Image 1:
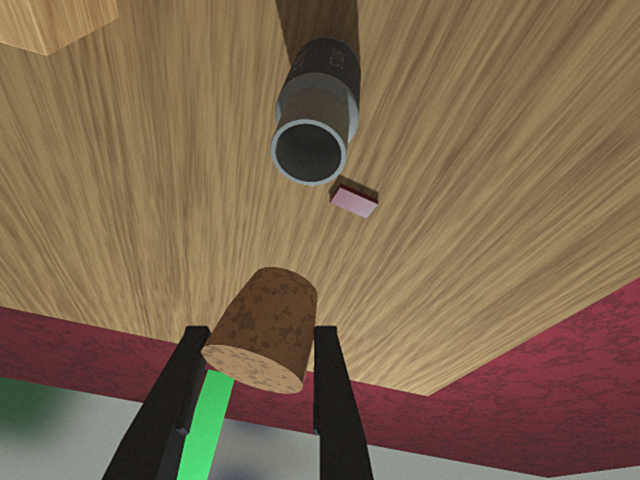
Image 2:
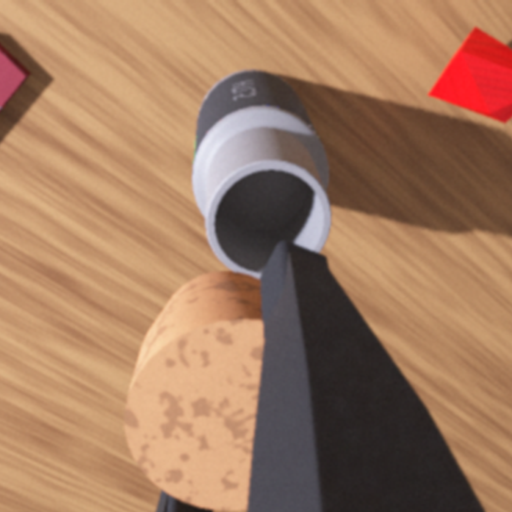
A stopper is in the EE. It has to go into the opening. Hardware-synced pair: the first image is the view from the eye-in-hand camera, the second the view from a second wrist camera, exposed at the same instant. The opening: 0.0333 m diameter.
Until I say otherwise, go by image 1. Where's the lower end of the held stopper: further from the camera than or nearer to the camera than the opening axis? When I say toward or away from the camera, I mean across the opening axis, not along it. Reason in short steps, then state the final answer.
Image 1: leading end at [285, 288], opening at [308, 155]
Image 2: leading end at [225, 333], opening at [268, 224]
Let g be the gap along the axis, d the offset away from image 1's camera, and s the offset to the right in image 1
s ≈ 2.6 mm
In image 1 it looks 51.1 mm out along the axis: 0.56 g + 0.83 d - 0.01 s = 51.1
In image 2 it looks 19.3 mm out along the axis: 0.41 g - 0.66 d + 0.63 s = 19.3
Solving: g = 68.2 mm, d = 15.6 mm
Final answer: further
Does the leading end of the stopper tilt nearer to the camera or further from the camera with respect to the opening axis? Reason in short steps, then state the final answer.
If it were straight, the stopper would be seen about 57° from end-on
It's seen about 60° from end-on
Its rear end leans 60 - 57 = 3° further from the camera, so its leading end points nearer to the camera
Final answer: nearer
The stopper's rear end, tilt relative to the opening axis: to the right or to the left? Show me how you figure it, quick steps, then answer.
Leading end at [285, 288]
30 mm back along its center line: [255, 362]
If it were straight, that would be at [269, 364]
The difference has a component of 14.1 px to the left
At about 3.04 px/mm, that's 14.1 / 3.04 = 4.6 mm
Its rear end leans asin(4.6 / 30) = 9° that way, so its leading end points to the right
Final answer: left
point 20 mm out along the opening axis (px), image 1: [302, 179]
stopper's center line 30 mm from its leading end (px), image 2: [237, 413]
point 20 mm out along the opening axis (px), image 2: [274, 254]
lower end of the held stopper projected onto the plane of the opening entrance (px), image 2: [221, 203]
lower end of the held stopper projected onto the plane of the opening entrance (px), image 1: [307, 180]
